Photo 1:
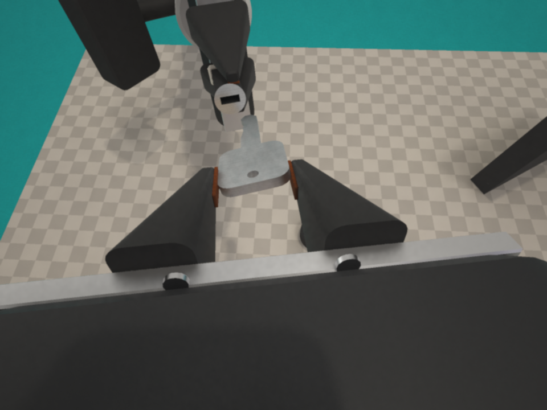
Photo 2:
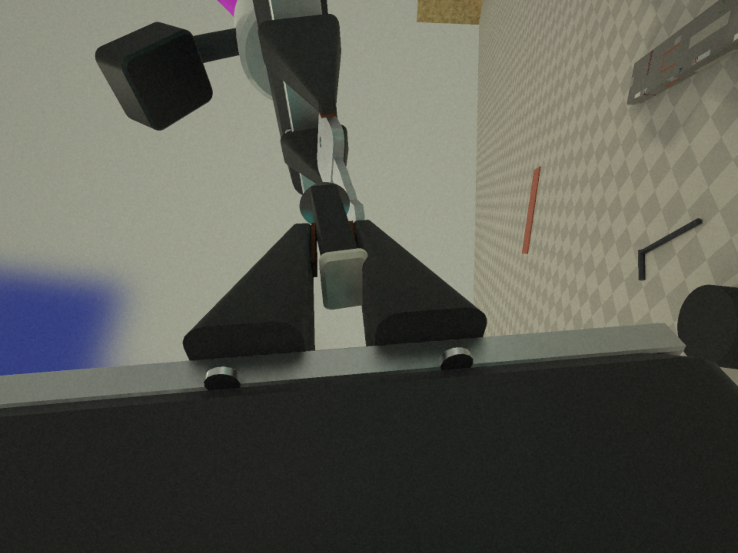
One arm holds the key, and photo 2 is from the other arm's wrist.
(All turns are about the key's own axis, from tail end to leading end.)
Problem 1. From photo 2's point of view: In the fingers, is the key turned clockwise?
Yes
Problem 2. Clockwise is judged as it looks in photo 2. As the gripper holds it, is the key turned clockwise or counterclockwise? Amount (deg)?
9.4° clockwise
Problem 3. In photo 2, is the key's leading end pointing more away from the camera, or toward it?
Toward
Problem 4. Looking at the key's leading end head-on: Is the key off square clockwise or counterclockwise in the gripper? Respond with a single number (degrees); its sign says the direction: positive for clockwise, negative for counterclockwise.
9.4
